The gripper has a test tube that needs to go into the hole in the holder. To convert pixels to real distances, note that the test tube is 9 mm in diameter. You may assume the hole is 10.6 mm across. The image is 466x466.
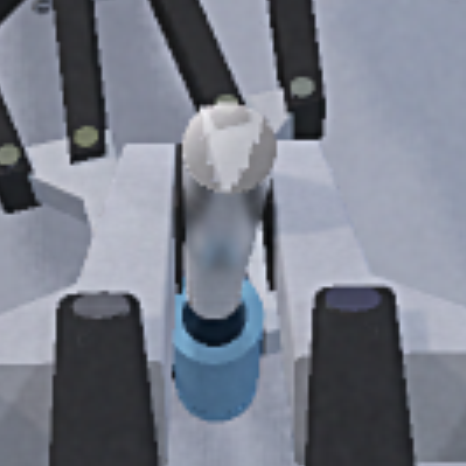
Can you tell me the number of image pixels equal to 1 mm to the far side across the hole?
6.0
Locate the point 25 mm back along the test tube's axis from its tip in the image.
x=217, y=260
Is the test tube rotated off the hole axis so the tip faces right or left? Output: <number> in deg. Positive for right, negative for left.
-1
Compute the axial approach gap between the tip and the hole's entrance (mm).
7.5 mm
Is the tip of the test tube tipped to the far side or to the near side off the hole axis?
Far side
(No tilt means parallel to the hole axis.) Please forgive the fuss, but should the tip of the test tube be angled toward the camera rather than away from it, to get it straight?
Yes
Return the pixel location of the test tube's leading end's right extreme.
x=239, y=290
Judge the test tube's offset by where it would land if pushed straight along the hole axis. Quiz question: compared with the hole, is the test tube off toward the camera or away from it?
Away from it
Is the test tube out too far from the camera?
Yes
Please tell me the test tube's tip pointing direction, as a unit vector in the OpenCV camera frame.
[-0.04, 0.30, 0.95]
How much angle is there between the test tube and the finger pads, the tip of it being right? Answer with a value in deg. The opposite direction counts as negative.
-2
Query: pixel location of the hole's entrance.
x=214, y=314
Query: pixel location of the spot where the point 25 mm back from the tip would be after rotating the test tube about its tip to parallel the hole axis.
x=212, y=235
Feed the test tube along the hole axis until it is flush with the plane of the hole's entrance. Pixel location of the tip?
x=214, y=305
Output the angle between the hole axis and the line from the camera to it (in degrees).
17°
